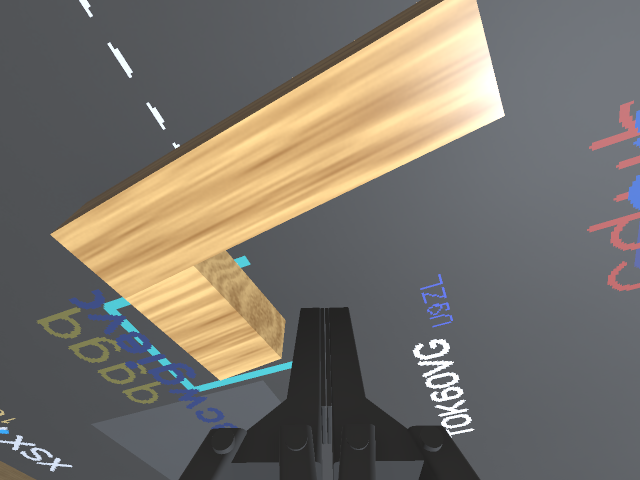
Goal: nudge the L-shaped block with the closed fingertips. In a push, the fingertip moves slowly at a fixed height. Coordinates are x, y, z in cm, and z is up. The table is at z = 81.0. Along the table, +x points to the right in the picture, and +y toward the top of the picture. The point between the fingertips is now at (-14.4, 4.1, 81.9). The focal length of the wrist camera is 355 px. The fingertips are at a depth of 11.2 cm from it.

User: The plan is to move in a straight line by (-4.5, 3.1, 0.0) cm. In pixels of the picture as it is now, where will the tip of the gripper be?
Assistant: (155, 246)

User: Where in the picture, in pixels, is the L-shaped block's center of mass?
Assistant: (244, 217)

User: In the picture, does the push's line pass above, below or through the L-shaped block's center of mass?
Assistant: Below it

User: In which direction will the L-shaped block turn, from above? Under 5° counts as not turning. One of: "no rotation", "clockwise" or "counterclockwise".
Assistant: clockwise
